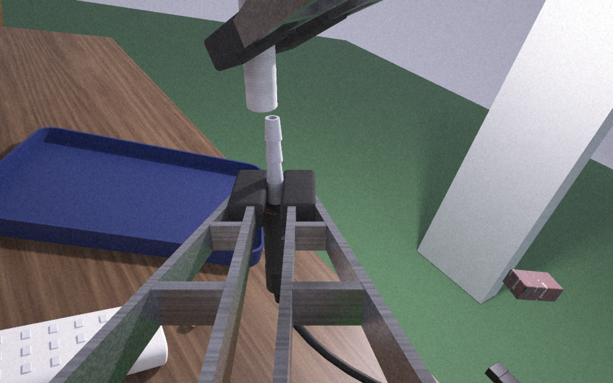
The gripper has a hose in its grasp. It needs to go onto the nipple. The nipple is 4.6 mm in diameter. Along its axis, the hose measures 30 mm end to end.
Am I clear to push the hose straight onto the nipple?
Not yet. Swing the hose's rear end 5° away from the viewer, pivoting on its leading end. Move the hose 2.4 mm to the right and 2.7 mm toward the viewer. Then push it straight on.
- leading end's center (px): (262, 106)
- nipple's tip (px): (272, 117)
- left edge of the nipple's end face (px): (265, 118)
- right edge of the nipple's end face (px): (279, 117)
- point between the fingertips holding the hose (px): (252, 44)
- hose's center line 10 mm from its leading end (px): (259, 67)
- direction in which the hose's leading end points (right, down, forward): [-0.01, 0.82, 0.58]
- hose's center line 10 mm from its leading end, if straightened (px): (259, 66)
